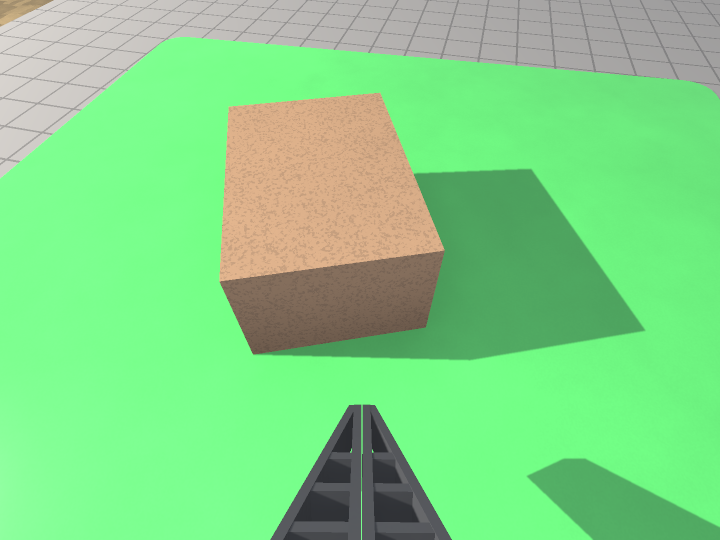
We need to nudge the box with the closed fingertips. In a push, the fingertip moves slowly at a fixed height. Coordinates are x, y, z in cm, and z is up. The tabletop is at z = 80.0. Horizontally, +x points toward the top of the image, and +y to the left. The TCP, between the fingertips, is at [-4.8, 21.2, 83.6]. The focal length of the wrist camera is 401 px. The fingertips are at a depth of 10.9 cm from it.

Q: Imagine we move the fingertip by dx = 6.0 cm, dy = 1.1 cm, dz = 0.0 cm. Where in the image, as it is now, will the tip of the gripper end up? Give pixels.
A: [331, 253]

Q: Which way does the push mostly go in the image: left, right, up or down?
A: up

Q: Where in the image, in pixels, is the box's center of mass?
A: [322, 211]

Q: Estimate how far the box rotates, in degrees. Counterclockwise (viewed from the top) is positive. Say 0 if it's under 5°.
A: 0

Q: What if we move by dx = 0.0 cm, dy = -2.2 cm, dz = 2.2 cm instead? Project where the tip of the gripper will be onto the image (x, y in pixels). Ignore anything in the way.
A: [460, 389]

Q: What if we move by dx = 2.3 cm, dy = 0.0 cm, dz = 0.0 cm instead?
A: [361, 345]

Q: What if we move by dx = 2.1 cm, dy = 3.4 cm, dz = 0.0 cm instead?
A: [250, 352]

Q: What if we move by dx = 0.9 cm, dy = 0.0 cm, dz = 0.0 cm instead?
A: [361, 389]
